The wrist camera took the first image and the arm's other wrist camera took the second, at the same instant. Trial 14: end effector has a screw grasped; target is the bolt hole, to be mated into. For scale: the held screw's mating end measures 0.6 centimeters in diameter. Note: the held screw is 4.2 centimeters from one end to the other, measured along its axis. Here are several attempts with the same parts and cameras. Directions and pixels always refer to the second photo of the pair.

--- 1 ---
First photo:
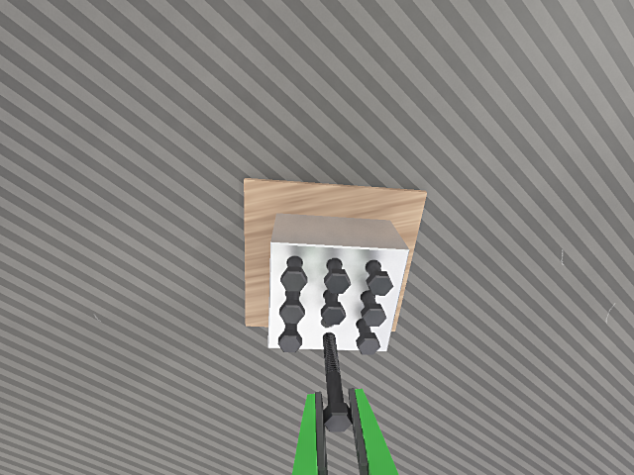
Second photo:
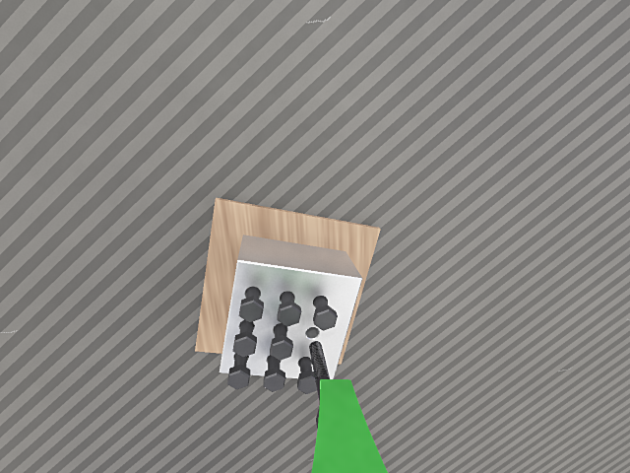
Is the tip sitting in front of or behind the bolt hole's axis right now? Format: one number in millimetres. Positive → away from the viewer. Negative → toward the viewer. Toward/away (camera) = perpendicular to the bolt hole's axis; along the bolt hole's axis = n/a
0.0
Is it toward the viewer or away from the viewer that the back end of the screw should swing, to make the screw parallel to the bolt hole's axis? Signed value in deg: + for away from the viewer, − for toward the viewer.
0
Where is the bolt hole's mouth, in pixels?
(312, 333)

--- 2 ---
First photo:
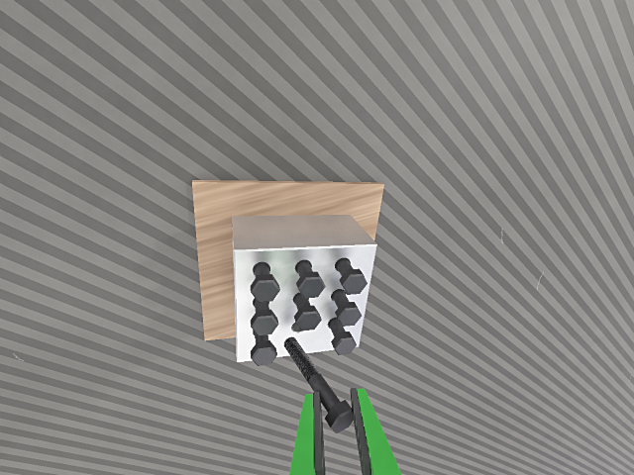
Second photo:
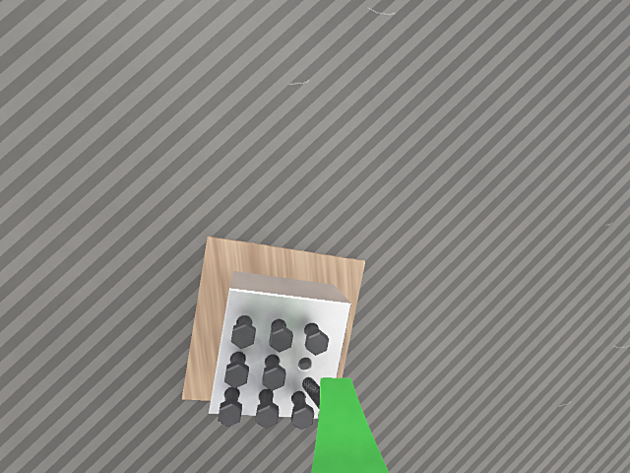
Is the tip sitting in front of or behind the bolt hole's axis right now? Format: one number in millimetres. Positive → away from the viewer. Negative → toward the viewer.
5.7
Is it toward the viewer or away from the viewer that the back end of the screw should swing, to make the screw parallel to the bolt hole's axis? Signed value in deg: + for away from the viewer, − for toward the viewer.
15
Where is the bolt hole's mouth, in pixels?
(304, 364)

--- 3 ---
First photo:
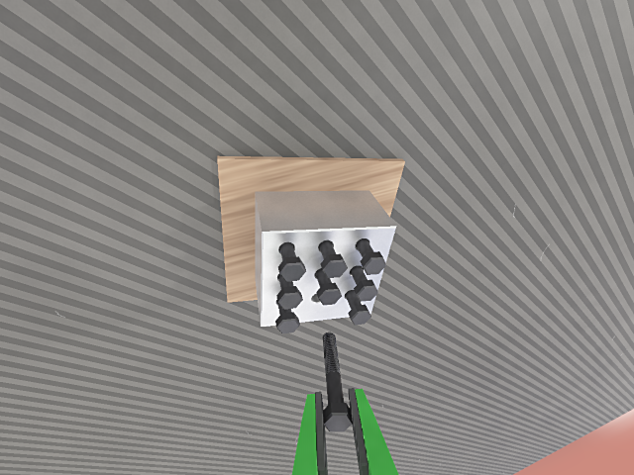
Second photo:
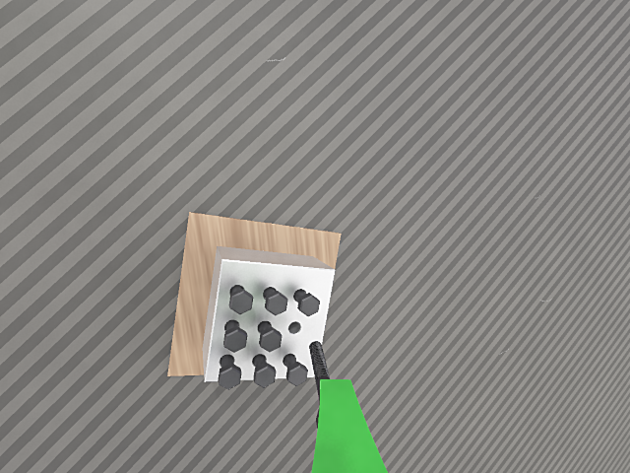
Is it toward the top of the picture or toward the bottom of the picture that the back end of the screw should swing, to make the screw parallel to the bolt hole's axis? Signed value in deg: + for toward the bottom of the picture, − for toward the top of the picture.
-10
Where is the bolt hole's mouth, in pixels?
(294, 328)

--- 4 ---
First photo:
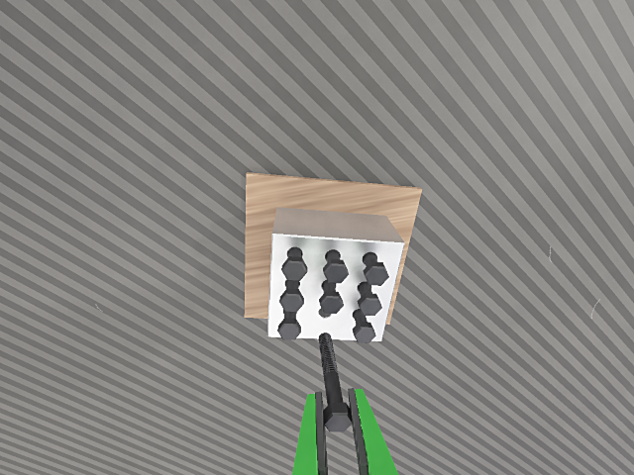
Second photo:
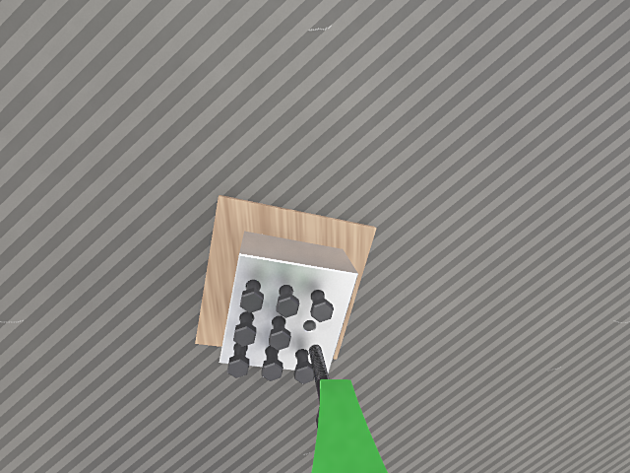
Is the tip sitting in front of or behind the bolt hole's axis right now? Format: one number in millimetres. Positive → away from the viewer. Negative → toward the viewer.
1.5
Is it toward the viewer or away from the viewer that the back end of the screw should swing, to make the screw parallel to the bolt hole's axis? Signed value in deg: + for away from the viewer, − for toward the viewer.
2
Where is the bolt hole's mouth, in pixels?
(309, 326)

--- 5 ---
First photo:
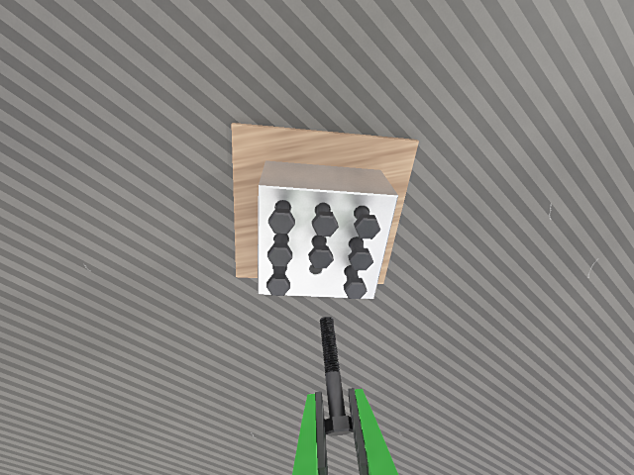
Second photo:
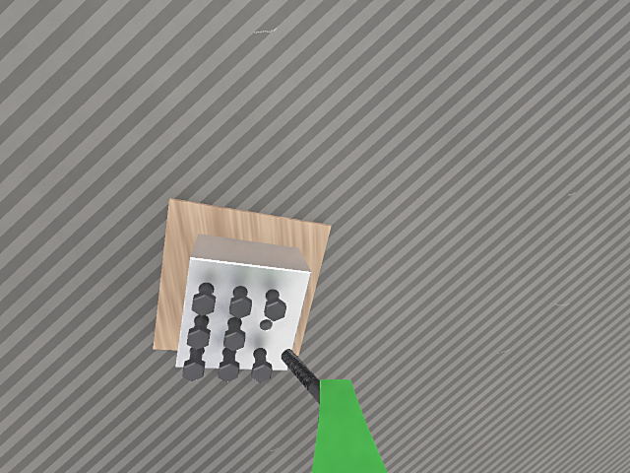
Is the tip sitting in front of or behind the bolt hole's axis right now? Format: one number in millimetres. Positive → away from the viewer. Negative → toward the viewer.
-1.4
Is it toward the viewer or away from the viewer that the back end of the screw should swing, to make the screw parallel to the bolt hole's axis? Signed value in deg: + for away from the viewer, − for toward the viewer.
-3
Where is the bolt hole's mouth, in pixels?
(265, 325)

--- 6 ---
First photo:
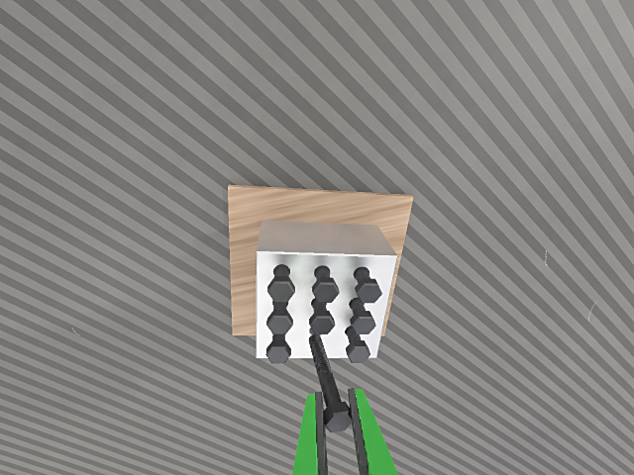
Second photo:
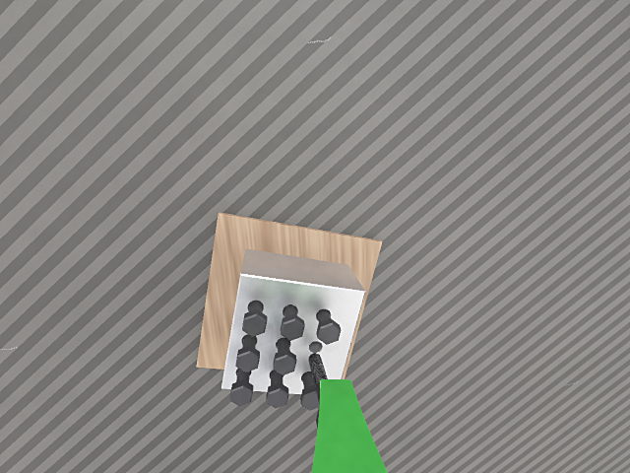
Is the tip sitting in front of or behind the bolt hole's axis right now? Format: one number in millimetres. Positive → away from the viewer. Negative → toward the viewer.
0.8
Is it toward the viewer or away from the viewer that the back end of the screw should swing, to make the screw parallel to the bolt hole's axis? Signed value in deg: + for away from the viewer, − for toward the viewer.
7
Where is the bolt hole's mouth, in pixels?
(315, 347)
